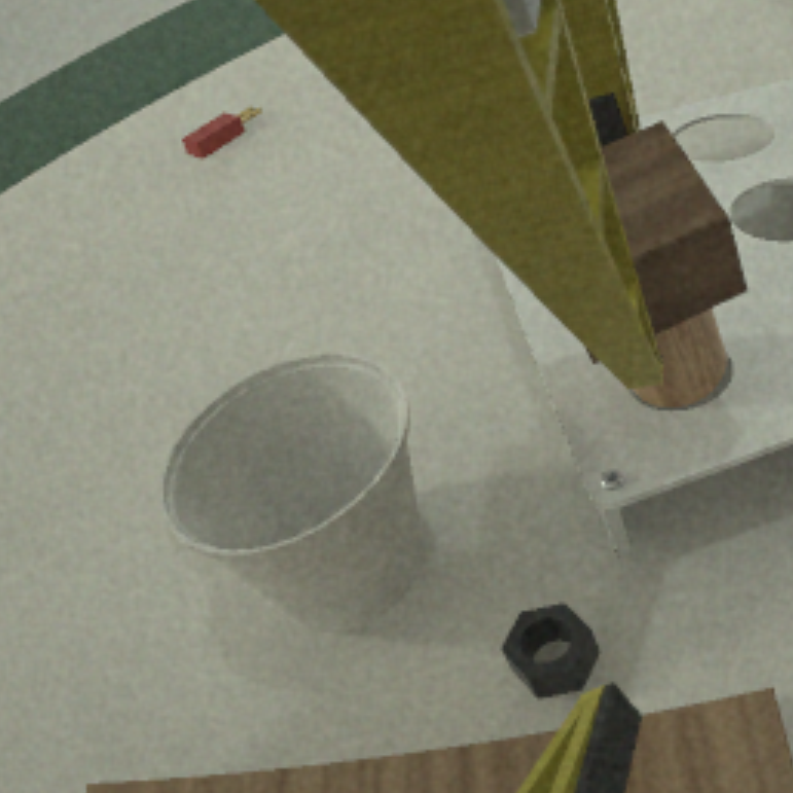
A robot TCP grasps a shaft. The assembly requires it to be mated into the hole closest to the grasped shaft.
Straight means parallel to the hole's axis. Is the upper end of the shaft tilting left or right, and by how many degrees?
Left, 6.9 degrees
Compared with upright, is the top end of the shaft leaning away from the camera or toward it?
toward
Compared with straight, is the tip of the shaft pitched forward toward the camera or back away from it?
The tip is pitched back away from the camera.
